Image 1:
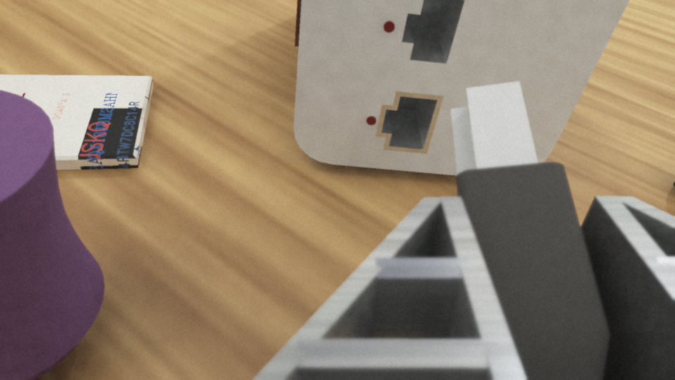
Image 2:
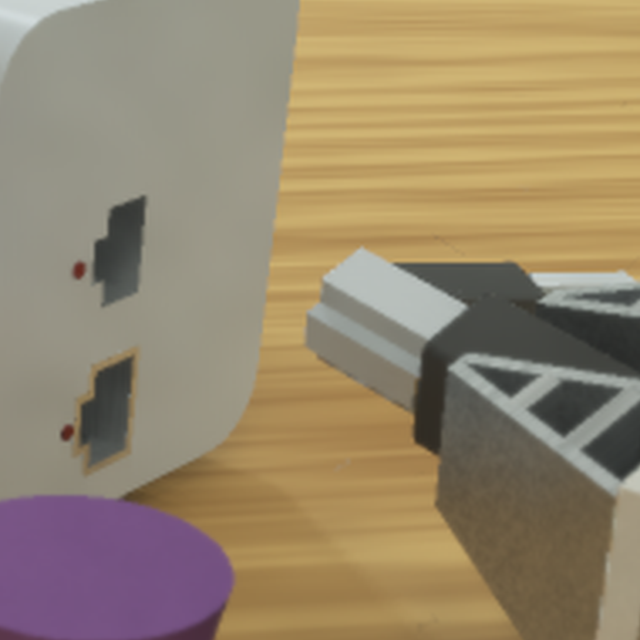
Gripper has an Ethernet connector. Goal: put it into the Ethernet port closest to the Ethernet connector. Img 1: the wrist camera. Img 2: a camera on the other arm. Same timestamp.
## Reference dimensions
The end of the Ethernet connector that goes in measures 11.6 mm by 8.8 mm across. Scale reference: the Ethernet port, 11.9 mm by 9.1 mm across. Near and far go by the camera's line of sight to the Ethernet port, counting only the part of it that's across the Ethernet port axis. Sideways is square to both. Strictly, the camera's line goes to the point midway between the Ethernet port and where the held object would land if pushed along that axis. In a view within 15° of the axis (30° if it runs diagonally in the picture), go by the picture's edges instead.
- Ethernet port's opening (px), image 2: [124, 251]
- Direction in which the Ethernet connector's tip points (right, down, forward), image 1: [0.08, -0.79, 0.61]
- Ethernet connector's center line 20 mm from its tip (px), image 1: [512, 238]
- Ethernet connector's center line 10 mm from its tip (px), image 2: [410, 344]
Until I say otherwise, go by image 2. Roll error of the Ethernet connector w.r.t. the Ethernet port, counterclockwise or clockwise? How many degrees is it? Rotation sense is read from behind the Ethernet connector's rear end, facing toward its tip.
20° counterclockwise
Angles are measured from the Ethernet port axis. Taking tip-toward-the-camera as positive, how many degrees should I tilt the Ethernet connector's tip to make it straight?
-2 degrees
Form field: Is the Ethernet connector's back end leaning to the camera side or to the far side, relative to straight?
The back end leans 2° to the far side.
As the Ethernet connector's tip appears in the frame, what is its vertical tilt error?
Tip tilted up
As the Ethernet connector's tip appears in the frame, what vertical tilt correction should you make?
Tip tilted down
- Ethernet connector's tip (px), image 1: [492, 115]
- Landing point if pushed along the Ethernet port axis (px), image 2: [146, 240]
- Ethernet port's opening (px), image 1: [436, 31]
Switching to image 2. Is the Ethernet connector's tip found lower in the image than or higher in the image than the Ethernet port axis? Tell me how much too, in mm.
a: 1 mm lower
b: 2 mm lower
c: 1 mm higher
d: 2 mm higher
d
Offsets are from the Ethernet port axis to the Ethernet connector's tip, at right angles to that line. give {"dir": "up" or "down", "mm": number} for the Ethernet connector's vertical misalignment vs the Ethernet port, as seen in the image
{"dir": "up", "mm": 2}
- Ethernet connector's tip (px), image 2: [337, 302]
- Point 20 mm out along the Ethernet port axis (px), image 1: [455, 91]
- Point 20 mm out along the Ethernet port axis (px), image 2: [269, 299]
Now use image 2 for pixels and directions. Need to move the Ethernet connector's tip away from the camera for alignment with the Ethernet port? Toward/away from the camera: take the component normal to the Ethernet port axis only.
No
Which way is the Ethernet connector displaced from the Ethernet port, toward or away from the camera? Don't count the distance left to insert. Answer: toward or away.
away
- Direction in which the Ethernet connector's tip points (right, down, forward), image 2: [-0.69, -0.52, 0.51]
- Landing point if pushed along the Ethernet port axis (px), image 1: [459, 32]
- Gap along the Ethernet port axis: 26 mm
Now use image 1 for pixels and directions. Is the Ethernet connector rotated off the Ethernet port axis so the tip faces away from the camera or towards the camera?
Towards
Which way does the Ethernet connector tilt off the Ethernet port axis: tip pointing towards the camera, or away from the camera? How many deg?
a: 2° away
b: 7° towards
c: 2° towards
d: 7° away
b
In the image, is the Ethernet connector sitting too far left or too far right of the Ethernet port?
Right
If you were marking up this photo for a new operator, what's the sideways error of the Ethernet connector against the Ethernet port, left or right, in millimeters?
Right, 4 mm
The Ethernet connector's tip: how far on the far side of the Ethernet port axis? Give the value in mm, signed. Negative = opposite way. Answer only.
+2
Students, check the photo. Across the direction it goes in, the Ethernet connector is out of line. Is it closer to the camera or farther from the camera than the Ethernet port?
Farther
